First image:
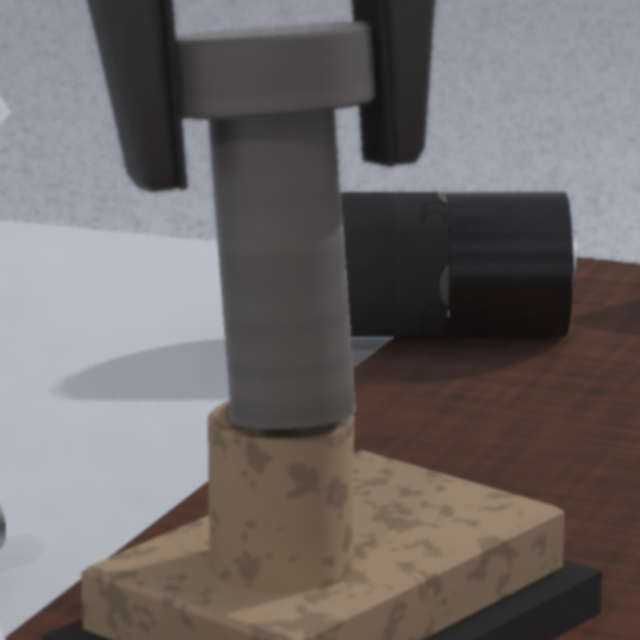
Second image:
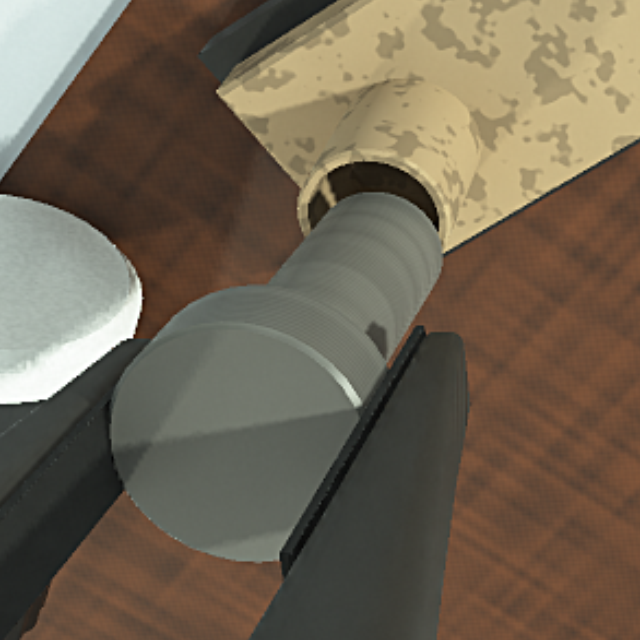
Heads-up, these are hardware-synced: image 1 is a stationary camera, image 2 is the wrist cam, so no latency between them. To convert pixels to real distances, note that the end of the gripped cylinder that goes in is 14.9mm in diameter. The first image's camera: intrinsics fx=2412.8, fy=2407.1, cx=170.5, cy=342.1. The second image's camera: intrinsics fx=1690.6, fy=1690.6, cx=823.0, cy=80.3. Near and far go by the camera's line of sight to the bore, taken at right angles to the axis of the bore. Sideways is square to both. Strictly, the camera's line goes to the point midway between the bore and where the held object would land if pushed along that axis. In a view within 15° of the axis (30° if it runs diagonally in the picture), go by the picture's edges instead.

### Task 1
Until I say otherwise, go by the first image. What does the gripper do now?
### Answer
Tilt the gripped cylinder's rear end 4° right and 8° closer to the camera, pivoting on its leading end. Shift the gripped cylinder 2 mm left and 3 mm farther from the camera. Then push it straight in.
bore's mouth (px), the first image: [280, 415]
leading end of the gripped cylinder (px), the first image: [293, 414]
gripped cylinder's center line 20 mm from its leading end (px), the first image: [281, 248]
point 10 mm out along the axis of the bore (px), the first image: [279, 336]
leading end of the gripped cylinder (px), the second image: [378, 251]
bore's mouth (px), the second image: [373, 218]
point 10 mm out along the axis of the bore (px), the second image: [351, 264]
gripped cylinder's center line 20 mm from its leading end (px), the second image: [325, 325]
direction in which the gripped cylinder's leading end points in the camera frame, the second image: [0.02, -0.29, 0.96]
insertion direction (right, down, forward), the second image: [0.00, -0.43, 0.90]
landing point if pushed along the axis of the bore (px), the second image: [381, 246]
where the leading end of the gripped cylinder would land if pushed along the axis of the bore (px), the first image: [293, 424]
